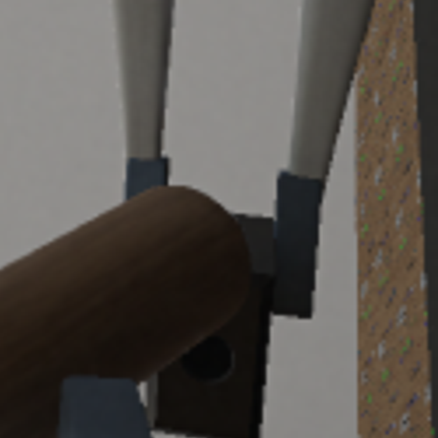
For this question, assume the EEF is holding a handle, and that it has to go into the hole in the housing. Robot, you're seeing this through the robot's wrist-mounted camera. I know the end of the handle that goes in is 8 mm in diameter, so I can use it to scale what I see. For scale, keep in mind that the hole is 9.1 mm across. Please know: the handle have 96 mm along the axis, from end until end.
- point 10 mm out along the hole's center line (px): (204, 385)
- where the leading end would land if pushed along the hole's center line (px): (223, 222)
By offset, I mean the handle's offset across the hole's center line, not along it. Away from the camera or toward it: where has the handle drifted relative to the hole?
Toward it
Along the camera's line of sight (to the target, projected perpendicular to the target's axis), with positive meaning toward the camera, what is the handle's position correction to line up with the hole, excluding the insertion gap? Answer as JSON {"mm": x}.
{"mm": -26.4}
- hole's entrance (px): (207, 358)
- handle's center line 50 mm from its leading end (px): (93, 312)
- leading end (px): (222, 231)
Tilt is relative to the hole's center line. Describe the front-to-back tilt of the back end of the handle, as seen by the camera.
Leaning toward the camera
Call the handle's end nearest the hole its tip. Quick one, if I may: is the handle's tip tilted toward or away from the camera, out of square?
Away
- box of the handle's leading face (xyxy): [202, 210, 243, 253]
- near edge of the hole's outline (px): (209, 335)
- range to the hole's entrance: 21.4 cm
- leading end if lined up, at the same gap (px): (206, 369)
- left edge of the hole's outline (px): (182, 354)
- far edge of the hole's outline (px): (205, 380)
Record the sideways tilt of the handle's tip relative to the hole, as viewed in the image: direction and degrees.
Right, 19°
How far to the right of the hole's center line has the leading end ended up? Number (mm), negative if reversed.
0.5
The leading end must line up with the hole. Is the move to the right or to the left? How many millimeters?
left, 0.5 mm
